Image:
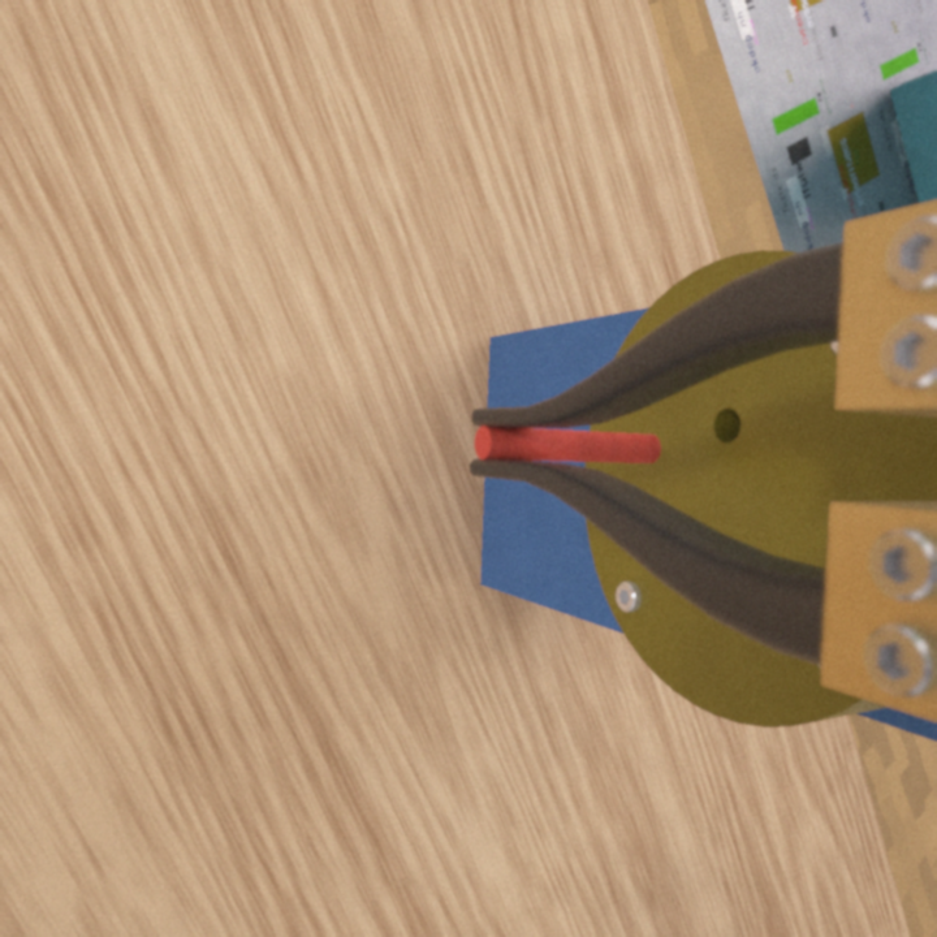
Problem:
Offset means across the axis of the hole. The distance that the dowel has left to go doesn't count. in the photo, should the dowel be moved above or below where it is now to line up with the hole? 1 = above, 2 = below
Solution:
1
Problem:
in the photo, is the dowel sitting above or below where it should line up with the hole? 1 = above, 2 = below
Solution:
2
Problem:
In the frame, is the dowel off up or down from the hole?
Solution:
down
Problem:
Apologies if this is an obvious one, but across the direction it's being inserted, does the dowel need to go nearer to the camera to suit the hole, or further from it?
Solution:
nearer
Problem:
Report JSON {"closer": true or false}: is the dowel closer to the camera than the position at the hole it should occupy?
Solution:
{"closer": false}
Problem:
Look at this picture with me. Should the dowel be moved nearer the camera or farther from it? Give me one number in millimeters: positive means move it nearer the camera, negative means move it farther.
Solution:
+9.9 mm
